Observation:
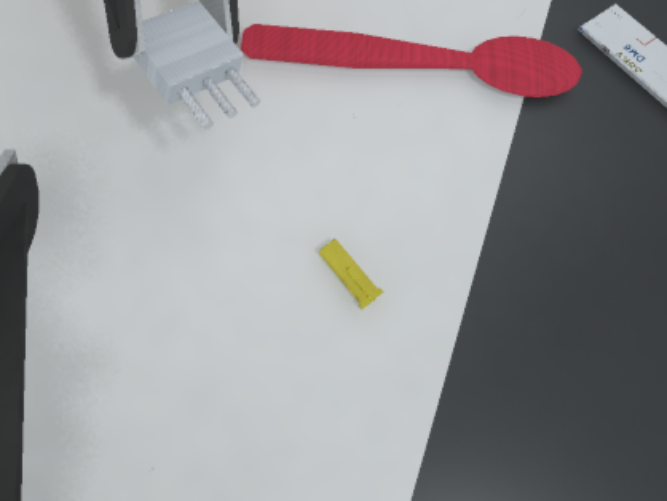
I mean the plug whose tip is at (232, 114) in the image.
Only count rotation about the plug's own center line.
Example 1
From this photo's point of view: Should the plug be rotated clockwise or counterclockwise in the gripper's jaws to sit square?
clockwise
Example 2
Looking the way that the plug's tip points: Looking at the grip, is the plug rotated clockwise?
yes
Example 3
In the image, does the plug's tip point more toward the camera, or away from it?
toward
